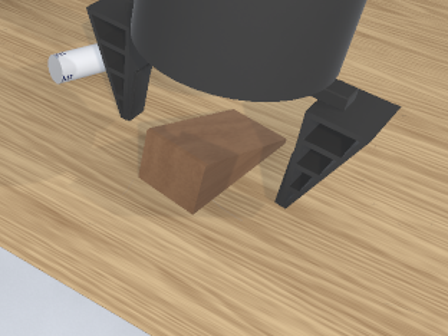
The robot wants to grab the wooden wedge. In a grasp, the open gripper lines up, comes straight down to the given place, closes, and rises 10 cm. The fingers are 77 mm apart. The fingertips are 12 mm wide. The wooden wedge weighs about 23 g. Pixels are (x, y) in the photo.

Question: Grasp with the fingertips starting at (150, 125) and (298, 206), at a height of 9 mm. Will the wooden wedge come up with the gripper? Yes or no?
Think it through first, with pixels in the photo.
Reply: Way in: clear.
The fingers overlap it by 13 mm from their tips.
Width at the pads: 31 mm
Once gripped, the pads press on it head-on.
Weight: about 23 g
Center of mass: (205, 153), 1 mm horizontally from the middle of where it's gripped
The pads can hold that.
Answer: Yes
